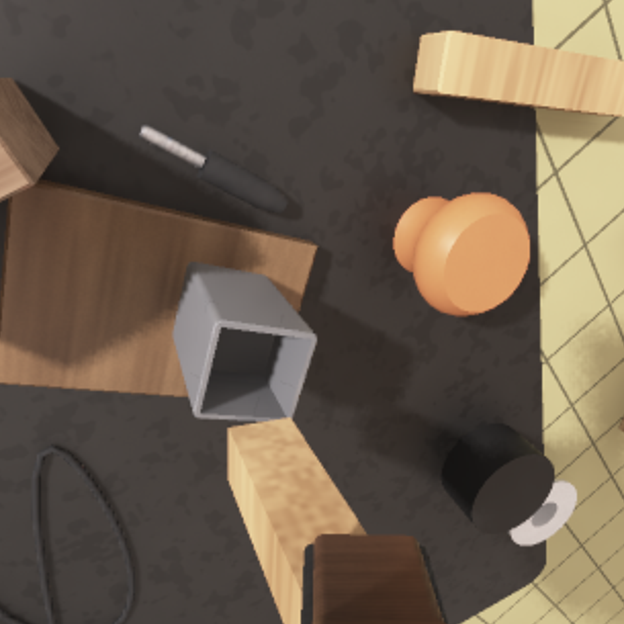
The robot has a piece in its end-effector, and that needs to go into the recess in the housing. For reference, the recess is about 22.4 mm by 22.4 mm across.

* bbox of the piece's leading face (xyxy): [230, 419, 285, 475]
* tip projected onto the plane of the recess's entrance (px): (256,443)
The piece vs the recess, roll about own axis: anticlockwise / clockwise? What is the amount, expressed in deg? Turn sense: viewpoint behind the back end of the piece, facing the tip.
anticlockwise, 13.1 degrees
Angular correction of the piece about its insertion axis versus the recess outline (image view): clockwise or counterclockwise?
clockwise
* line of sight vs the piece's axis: 38.8 degrees
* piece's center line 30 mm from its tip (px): (301,531)
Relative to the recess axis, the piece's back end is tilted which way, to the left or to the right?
right
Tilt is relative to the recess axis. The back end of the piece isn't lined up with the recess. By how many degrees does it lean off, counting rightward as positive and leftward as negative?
+2.6°
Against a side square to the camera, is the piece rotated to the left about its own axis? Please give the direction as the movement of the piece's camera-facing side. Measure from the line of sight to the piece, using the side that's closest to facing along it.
no
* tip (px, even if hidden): (258,447)
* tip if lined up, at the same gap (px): (258,379)
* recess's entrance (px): (256,376)
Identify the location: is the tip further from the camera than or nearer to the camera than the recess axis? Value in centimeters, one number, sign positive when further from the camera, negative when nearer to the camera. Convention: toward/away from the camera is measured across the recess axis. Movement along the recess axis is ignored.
1.8
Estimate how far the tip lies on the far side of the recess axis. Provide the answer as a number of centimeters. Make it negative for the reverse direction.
1.8
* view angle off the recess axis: 32.6 degrees
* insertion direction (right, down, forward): [-0.35, -0.42, 0.84]
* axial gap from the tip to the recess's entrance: 0.2 cm
